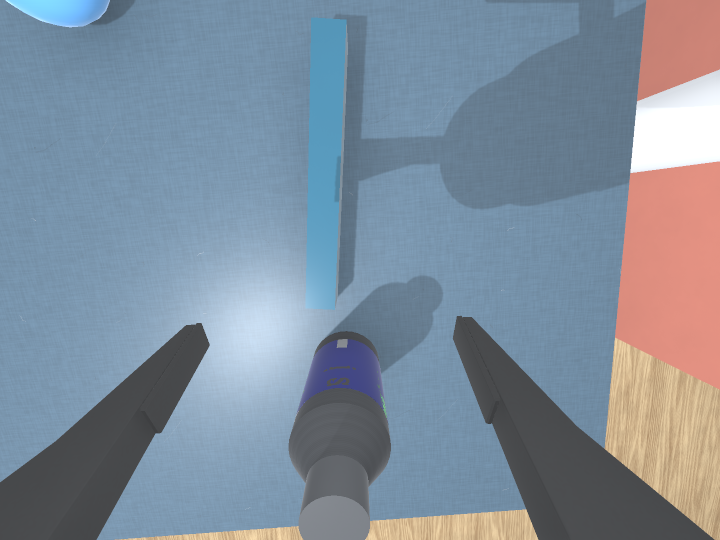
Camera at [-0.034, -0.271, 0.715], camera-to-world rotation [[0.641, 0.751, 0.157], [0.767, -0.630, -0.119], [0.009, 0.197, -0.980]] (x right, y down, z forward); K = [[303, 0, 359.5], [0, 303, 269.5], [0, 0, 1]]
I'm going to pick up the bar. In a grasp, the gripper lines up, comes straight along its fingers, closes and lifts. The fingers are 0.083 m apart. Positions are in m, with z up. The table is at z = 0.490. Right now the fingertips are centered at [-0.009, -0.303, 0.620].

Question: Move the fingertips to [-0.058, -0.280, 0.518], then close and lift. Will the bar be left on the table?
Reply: No

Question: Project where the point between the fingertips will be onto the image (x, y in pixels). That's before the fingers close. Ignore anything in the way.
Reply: [321, 188]
